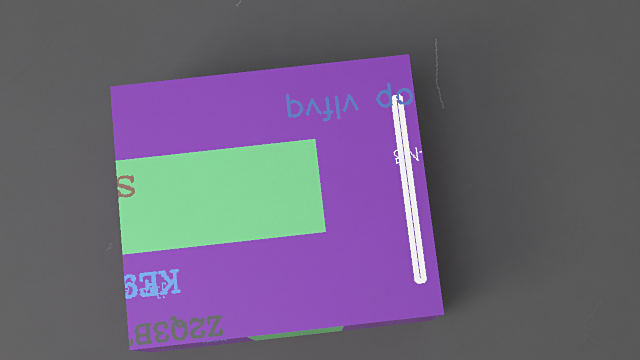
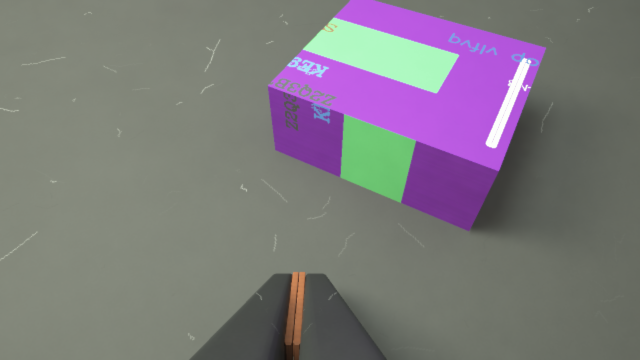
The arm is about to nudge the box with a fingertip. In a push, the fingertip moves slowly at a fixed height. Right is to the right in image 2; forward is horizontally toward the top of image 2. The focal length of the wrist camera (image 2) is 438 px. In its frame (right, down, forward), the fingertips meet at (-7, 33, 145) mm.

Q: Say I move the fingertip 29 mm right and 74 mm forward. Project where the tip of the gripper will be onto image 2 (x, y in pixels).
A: (370, 123)

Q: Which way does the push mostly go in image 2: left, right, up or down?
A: up

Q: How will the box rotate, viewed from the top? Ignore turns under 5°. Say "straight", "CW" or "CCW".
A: CW
